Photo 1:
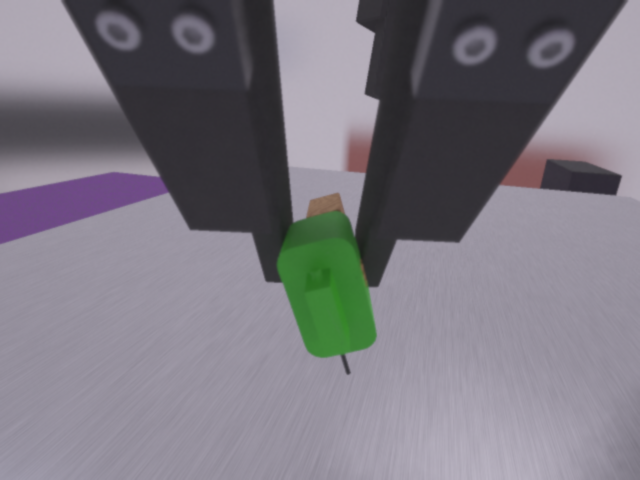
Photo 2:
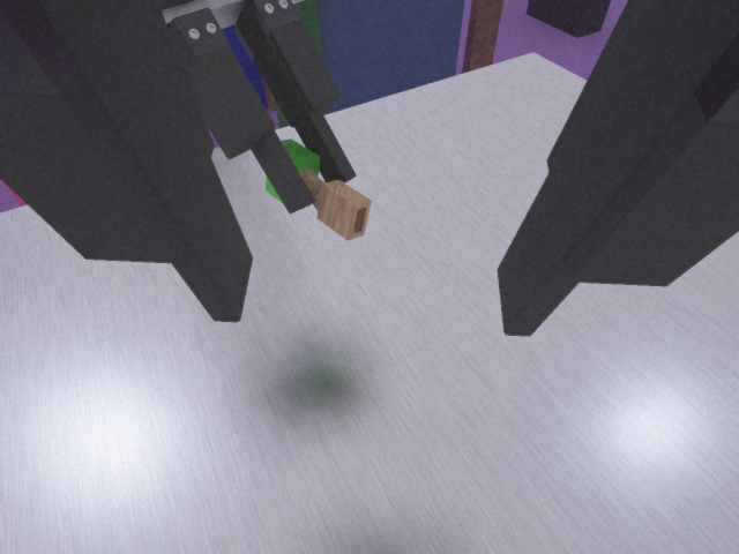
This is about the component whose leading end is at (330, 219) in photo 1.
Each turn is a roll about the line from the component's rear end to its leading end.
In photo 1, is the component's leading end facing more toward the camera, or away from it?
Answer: away
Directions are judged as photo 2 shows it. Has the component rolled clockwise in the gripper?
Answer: yes
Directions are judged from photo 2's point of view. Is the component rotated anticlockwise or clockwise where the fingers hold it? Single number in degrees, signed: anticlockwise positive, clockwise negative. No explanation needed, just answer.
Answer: -18.2
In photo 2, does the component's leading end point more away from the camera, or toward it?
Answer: toward
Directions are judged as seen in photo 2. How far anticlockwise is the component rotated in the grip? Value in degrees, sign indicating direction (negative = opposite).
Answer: -18.2
